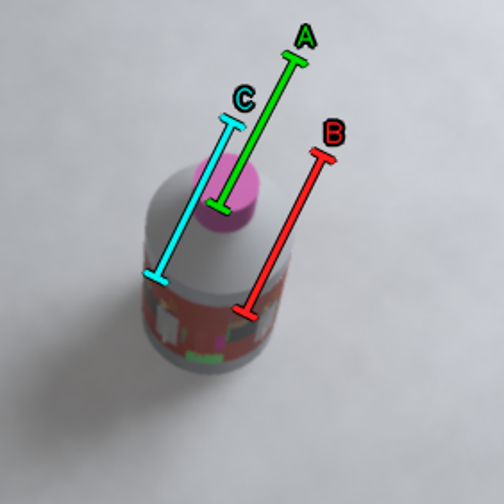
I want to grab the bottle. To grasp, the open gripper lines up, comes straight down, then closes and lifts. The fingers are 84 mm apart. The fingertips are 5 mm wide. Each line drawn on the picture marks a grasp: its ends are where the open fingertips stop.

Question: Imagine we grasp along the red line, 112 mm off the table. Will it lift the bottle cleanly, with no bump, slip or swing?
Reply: No.
